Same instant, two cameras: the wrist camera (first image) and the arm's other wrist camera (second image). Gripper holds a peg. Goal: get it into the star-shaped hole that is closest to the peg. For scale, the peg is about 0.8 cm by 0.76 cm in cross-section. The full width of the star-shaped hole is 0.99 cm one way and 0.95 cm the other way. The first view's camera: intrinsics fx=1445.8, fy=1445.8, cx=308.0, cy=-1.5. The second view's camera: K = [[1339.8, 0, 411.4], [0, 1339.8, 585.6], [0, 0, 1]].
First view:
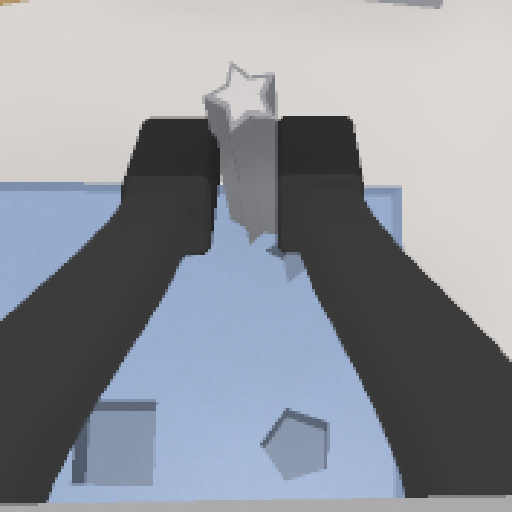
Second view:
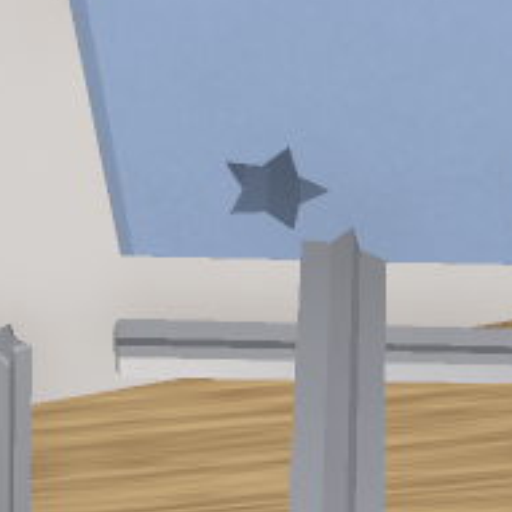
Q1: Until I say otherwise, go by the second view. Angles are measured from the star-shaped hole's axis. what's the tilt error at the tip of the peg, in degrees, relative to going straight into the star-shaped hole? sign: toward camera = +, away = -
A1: -2°

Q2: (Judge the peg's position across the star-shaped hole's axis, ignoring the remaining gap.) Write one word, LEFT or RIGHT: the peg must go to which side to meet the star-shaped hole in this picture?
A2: LEFT

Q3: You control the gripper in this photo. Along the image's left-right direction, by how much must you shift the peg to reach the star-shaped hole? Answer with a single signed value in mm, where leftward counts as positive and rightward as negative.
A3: +6 mm

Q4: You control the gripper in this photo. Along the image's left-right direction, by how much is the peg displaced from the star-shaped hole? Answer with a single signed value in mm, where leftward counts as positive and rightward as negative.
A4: -6 mm

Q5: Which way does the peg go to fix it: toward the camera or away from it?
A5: Toward the camera, 3 mm.

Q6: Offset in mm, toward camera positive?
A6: -3 mm

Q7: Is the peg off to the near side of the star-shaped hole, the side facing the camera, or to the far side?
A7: far
